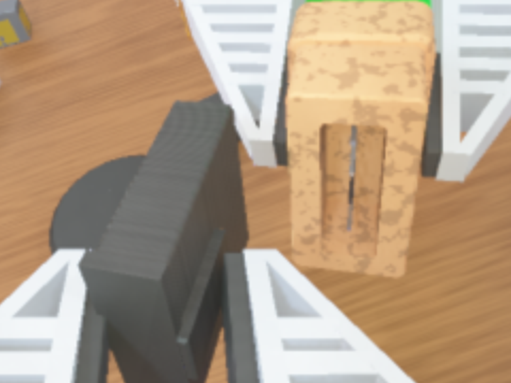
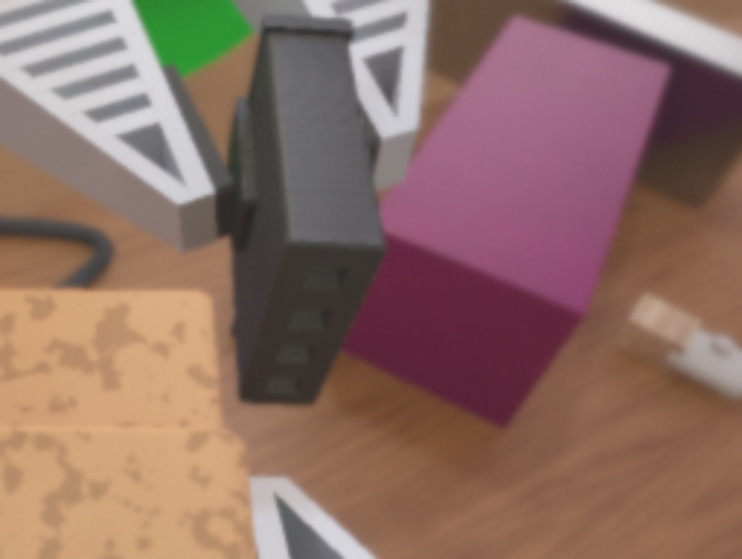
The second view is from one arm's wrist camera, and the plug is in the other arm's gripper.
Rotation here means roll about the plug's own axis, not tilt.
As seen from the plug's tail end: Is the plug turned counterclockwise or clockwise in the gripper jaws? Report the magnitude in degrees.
Counterclockwise, 10.1°
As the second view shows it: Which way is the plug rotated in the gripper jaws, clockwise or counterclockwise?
Clockwise
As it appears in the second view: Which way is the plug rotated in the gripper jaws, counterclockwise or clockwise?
Clockwise
